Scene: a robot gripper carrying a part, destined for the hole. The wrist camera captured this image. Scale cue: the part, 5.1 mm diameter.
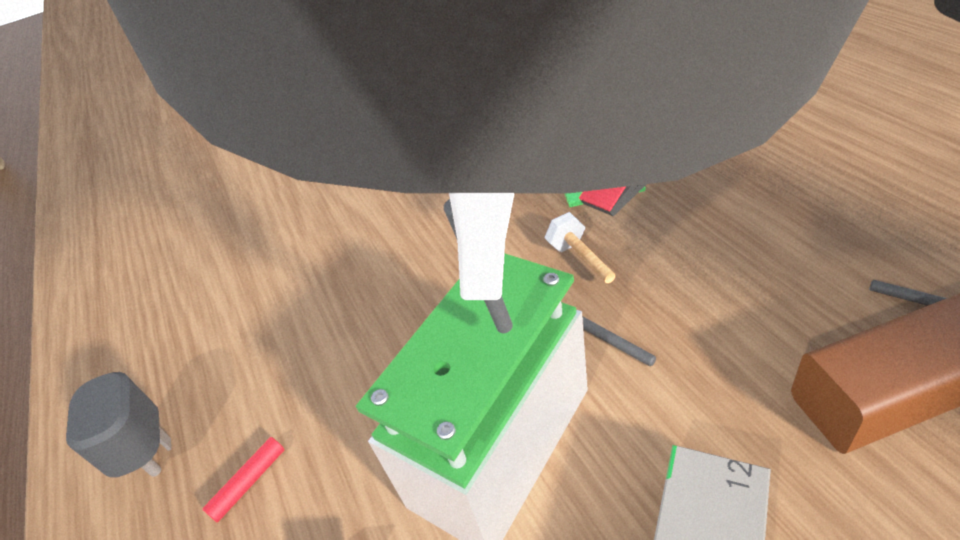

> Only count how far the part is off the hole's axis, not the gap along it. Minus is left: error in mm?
21.7 mm
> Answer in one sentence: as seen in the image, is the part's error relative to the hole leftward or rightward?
Its error is rightward.
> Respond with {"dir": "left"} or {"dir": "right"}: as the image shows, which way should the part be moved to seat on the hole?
{"dir": "left"}
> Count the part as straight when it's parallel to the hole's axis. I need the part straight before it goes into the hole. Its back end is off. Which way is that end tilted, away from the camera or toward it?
Toward the camera.
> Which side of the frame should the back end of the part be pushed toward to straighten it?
Right
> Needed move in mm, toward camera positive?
1.8 mm
